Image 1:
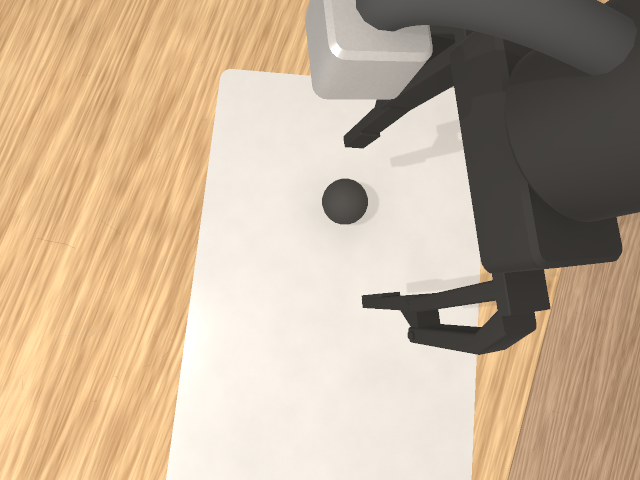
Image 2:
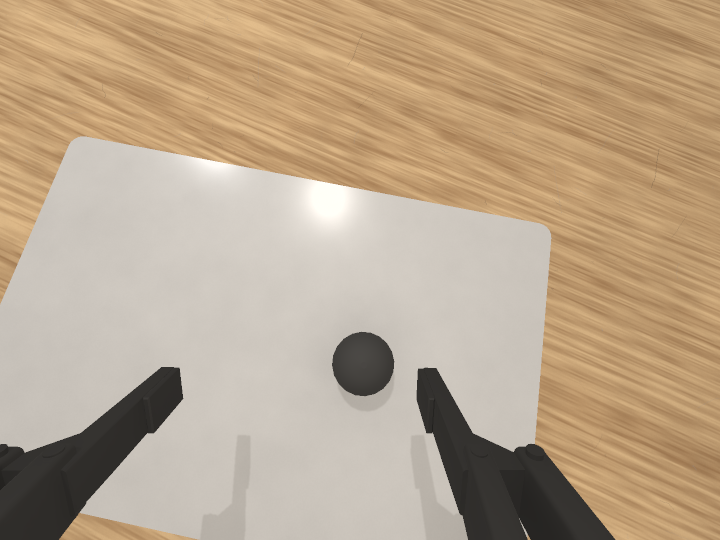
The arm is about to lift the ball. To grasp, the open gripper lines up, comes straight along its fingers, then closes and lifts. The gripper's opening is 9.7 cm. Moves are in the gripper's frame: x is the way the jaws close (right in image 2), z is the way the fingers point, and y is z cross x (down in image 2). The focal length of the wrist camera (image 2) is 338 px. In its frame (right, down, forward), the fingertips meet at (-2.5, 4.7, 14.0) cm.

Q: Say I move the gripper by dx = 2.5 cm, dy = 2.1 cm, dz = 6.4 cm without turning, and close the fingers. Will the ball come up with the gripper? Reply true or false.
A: true
